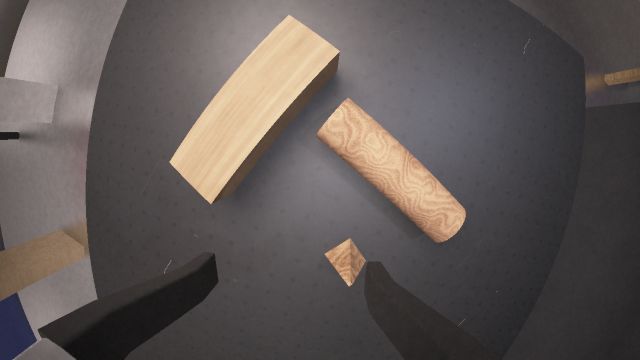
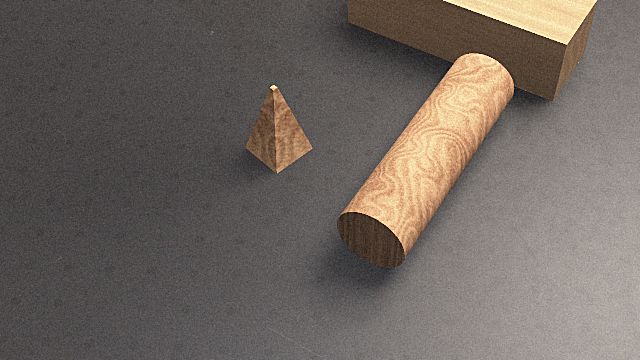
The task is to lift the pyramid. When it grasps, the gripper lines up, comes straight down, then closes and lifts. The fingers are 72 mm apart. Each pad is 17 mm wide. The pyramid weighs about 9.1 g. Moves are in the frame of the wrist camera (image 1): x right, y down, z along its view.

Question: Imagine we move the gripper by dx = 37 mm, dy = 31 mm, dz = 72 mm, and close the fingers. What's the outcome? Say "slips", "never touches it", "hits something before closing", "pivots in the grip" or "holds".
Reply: holds
